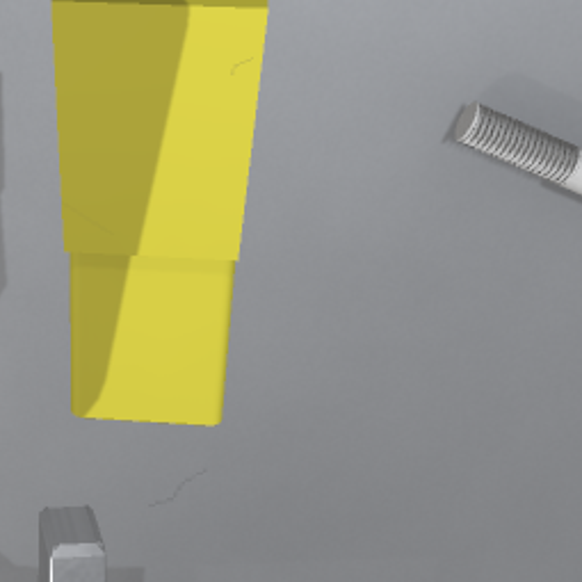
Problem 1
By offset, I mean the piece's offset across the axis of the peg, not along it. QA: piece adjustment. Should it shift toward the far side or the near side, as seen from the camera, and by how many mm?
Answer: Near side, 0.7 mm

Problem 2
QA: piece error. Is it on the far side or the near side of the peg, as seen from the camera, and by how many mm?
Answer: Far side, 0.7 mm

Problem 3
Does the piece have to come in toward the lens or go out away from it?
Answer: in

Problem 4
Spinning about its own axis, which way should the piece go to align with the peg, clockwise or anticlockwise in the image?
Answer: It should go anticlockwise.

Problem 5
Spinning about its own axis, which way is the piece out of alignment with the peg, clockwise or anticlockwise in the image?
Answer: It's out clockwise.

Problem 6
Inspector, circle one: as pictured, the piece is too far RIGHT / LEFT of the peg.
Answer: Right

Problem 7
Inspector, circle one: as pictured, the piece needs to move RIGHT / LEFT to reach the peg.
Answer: Left

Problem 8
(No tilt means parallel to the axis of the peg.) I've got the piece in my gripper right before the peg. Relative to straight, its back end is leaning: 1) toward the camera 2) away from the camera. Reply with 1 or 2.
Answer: 1
